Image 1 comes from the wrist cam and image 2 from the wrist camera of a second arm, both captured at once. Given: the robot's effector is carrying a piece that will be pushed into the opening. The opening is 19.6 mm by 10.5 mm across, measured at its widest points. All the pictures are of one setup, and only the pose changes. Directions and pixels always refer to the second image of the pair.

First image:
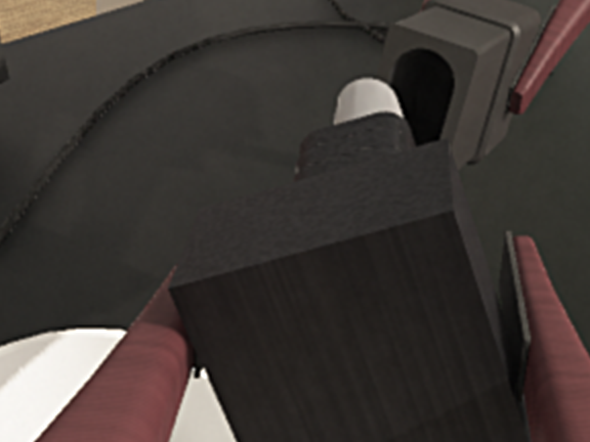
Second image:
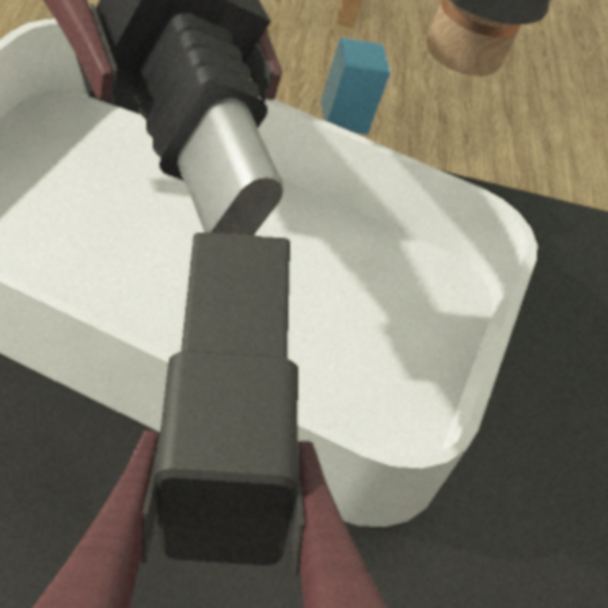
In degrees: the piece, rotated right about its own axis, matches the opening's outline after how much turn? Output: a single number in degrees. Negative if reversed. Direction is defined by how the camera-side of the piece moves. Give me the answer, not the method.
-31
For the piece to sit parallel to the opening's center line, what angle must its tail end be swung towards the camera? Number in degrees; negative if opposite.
3
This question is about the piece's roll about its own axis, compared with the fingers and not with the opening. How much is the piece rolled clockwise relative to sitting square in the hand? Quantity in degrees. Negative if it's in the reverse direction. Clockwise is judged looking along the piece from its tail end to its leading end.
-22
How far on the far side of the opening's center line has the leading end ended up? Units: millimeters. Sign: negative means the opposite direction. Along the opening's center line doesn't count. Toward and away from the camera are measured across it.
1
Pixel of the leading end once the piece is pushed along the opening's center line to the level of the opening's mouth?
[241, 288]
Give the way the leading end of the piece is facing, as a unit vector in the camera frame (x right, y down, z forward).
[0.27, 0.77, -0.58]
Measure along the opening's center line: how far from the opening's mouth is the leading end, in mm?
16 mm

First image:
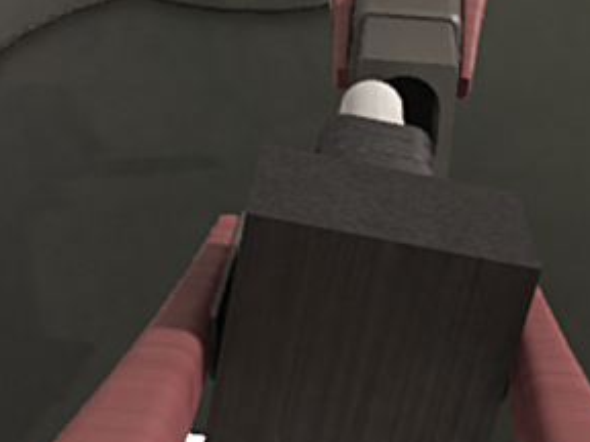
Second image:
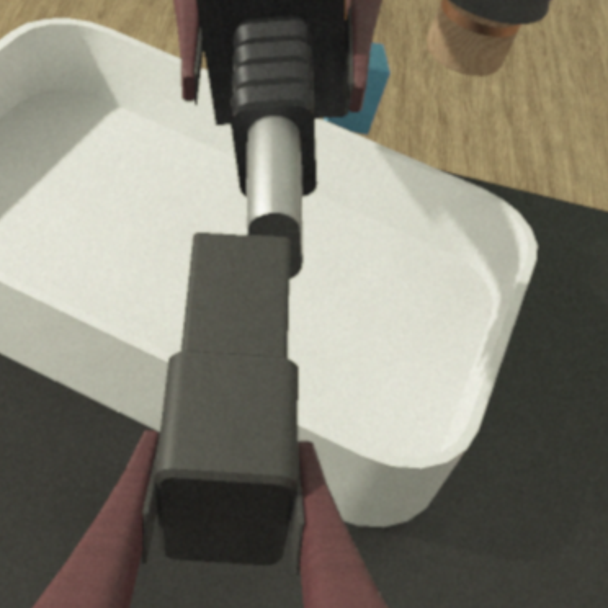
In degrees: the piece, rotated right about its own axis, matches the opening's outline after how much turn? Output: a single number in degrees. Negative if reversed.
8
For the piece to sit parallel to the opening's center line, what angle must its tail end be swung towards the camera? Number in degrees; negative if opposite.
-1
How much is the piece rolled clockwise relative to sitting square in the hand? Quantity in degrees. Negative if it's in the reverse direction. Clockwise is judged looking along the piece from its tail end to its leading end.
8
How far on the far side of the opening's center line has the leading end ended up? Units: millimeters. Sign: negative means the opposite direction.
-2
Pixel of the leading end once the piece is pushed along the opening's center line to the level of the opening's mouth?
[274, 279]
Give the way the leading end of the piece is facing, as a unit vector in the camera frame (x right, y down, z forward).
[-0.03, 0.83, -0.55]
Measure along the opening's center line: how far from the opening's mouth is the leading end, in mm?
7 mm

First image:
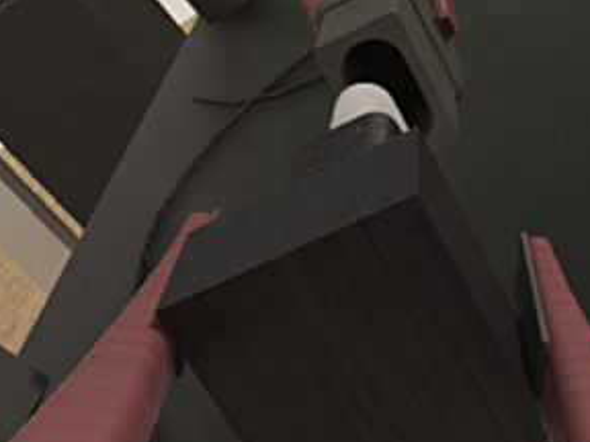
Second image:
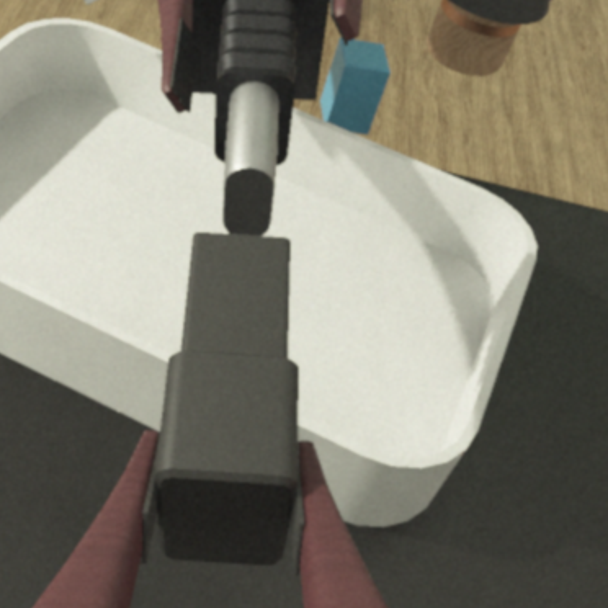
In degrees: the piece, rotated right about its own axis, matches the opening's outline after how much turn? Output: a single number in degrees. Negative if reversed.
0
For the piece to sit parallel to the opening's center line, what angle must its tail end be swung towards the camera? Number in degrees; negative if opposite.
0
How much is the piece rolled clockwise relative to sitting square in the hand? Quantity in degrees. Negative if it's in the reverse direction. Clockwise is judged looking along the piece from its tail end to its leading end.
-31
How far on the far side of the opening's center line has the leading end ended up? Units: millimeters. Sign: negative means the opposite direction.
0
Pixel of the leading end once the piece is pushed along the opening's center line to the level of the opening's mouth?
[242, 286]
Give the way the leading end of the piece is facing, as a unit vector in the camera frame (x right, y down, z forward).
[-0.06, 0.82, -0.57]
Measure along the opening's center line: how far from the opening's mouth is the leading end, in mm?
18 mm

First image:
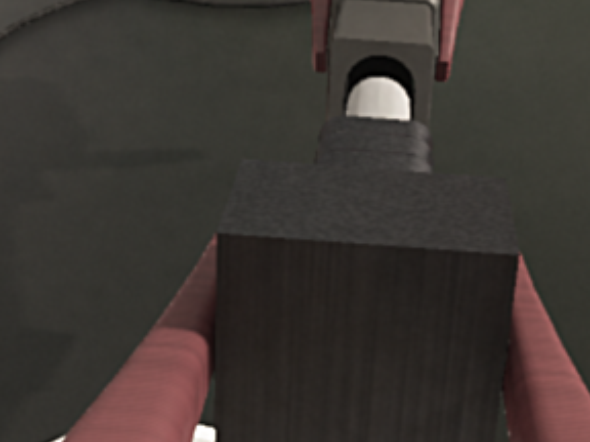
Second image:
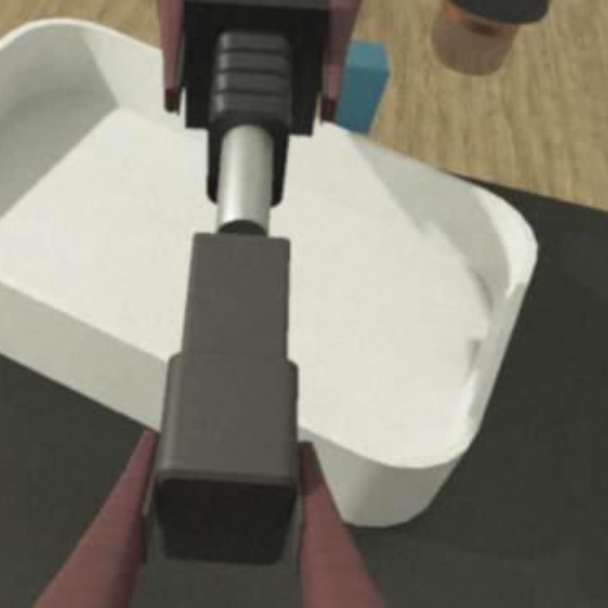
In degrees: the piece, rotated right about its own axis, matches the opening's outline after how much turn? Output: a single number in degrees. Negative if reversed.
0
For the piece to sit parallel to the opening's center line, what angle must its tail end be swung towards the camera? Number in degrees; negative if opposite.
0
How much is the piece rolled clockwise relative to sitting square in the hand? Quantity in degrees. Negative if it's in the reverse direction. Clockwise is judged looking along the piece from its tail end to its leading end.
0
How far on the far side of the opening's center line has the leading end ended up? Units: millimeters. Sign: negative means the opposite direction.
0
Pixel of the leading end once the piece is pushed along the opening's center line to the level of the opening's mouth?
[238, 286]
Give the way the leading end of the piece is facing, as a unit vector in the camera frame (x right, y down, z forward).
[-0.06, 0.82, -0.57]
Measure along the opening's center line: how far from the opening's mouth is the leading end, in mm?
7 mm

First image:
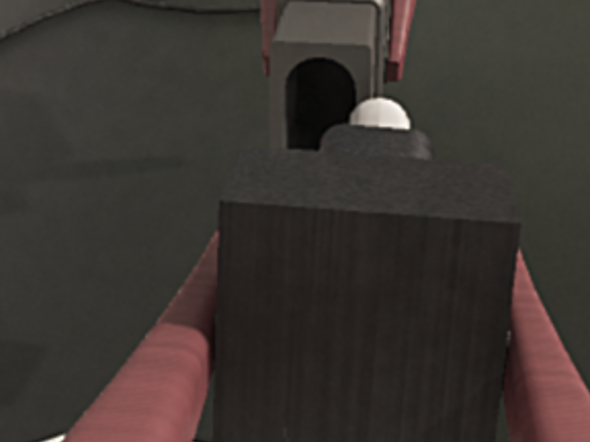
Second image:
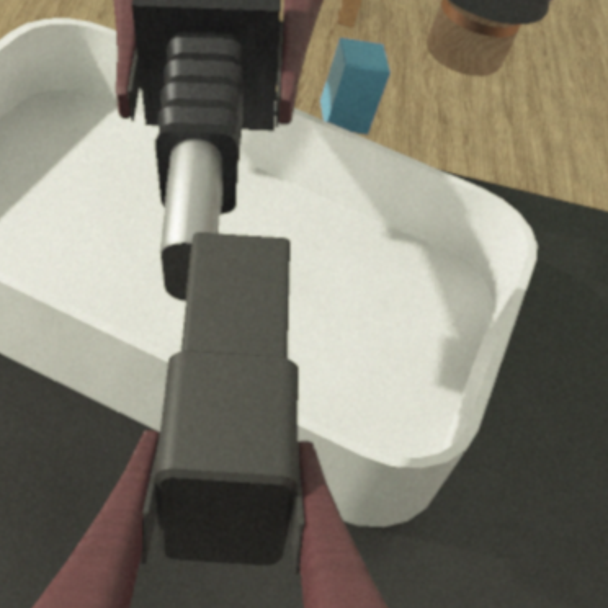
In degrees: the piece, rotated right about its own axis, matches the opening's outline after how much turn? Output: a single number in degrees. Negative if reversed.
2
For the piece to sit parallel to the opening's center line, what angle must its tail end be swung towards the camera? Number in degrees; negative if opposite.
-5
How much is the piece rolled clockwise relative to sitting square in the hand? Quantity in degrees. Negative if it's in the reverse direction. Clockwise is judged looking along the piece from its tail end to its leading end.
0
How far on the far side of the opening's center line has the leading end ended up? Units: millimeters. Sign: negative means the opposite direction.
4
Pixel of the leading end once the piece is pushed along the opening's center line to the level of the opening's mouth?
[184, 296]
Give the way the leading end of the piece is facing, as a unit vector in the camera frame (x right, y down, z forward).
[-0.06, 0.87, -0.49]
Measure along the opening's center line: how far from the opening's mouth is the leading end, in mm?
5 mm

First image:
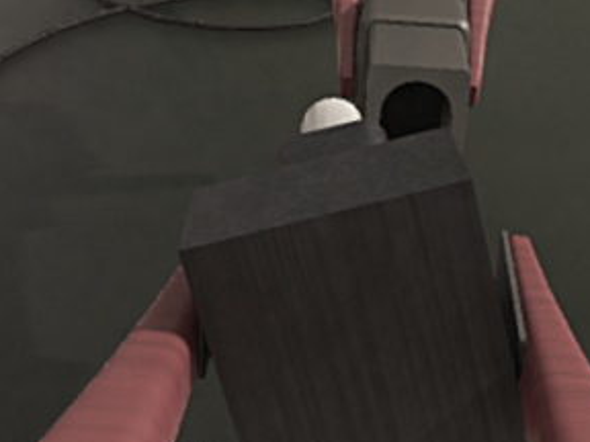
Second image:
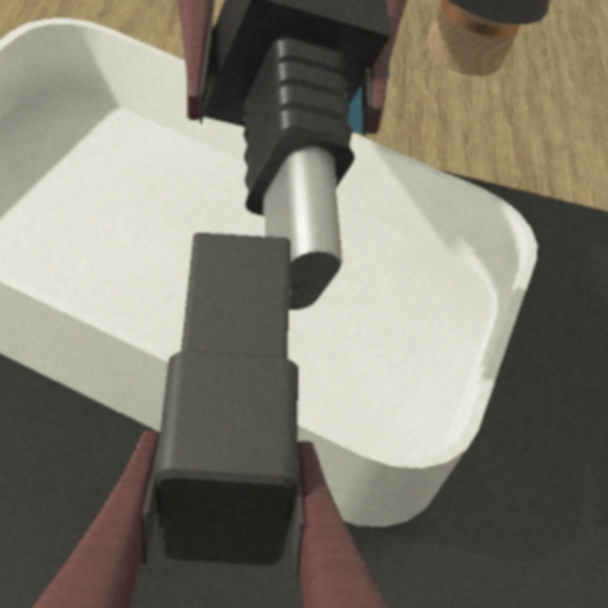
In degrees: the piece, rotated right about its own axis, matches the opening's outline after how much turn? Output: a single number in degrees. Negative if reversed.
-17
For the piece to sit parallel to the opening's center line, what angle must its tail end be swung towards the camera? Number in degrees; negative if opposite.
-5
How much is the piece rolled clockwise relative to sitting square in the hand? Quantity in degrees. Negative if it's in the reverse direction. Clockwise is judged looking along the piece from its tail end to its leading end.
-17
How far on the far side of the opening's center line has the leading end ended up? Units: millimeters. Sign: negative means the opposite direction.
2
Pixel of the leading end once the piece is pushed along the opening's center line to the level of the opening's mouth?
[304, 296]
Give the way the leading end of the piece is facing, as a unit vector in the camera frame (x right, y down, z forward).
[0.01, 0.87, -0.50]
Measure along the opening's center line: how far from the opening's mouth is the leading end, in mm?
3 mm
